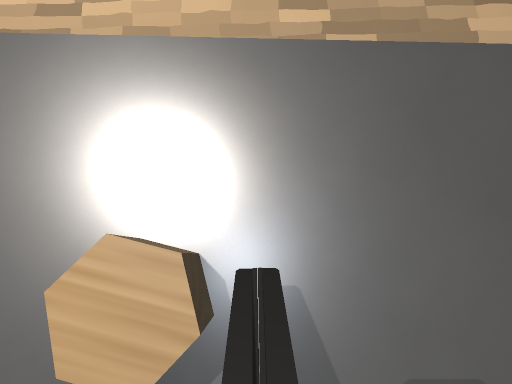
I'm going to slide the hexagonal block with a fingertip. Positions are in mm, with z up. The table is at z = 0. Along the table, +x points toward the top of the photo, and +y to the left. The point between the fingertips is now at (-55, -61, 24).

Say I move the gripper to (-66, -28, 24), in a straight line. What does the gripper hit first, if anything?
The hexagonal block

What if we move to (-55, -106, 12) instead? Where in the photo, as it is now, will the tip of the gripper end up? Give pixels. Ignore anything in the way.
(359, 271)

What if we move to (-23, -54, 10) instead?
(243, 201)
